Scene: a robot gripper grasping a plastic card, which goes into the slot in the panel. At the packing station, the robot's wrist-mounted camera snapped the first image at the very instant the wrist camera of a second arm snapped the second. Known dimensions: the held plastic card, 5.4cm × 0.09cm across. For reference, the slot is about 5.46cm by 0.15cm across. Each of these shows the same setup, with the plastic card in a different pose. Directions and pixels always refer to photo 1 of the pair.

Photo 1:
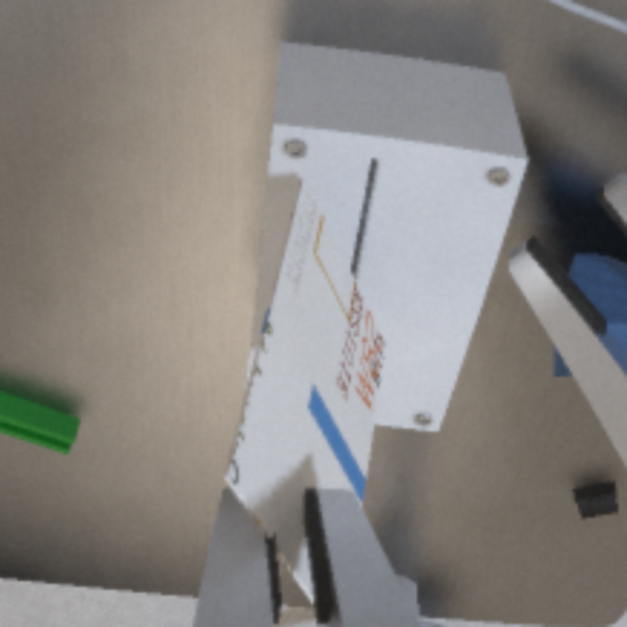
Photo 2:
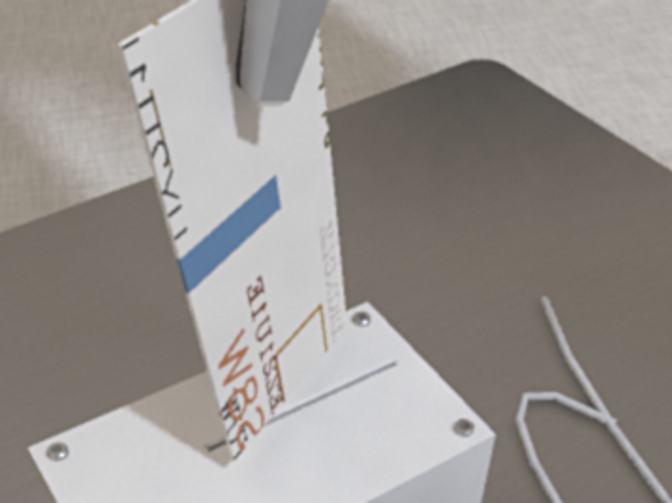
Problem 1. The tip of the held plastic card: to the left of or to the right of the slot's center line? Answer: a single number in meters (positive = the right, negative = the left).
-0.0026

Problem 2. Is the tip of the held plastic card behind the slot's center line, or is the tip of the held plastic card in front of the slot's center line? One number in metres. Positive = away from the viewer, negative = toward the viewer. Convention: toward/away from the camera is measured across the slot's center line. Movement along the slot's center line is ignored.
+0.0014

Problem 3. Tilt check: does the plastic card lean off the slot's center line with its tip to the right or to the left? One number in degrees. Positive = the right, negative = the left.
+6

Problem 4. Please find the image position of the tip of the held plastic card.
(346, 265)

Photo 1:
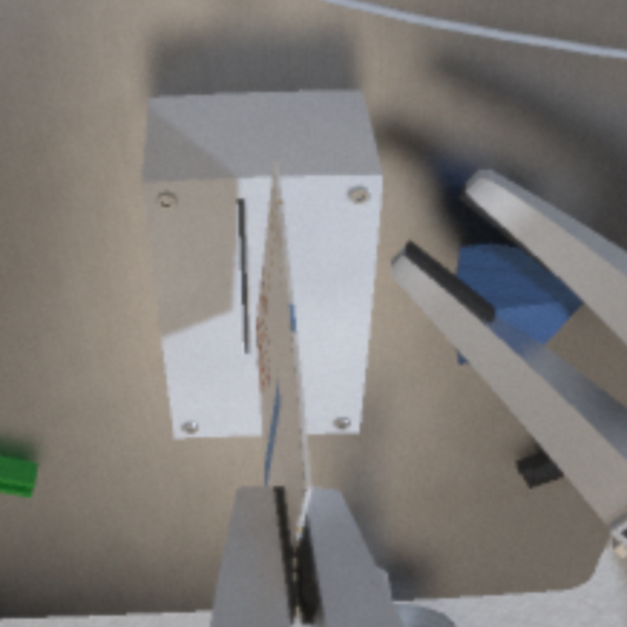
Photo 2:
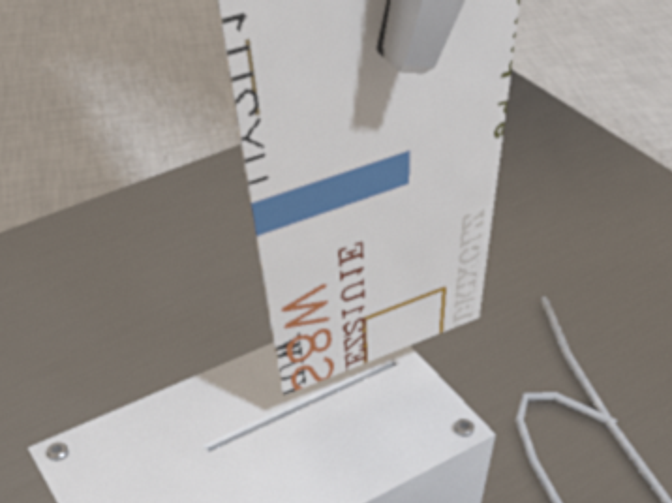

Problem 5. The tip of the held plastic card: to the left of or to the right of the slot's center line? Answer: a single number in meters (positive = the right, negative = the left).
+0.0058

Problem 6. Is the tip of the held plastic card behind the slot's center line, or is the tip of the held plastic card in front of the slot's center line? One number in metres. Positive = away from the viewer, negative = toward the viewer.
-0.0196

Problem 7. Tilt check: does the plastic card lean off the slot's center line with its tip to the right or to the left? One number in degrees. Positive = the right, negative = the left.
-1

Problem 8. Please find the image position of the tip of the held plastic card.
(265, 250)

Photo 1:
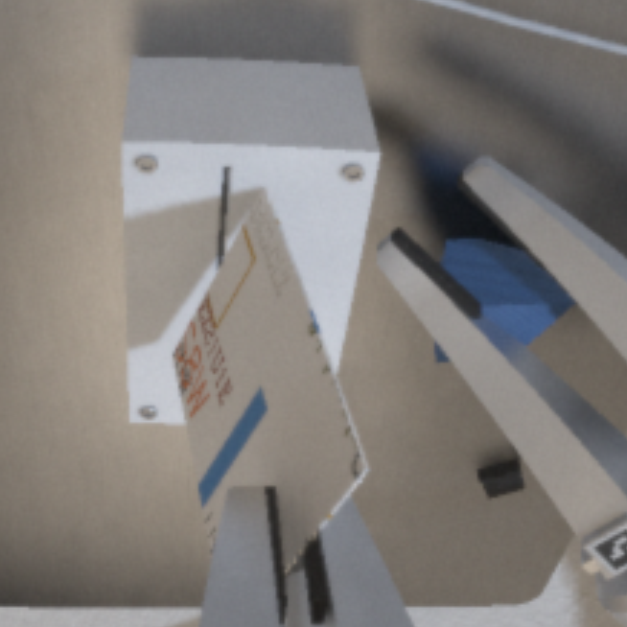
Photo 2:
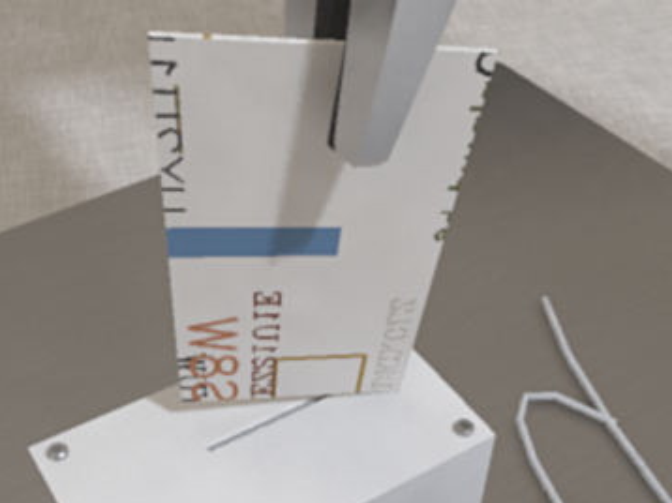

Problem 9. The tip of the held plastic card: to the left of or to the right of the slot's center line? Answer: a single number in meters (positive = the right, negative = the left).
-0.0011

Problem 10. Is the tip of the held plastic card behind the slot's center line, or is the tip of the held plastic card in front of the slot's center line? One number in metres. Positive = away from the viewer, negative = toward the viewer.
+0.0025

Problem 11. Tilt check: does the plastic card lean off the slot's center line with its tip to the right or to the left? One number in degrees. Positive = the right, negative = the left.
-9

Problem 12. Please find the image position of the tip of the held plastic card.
(216, 275)
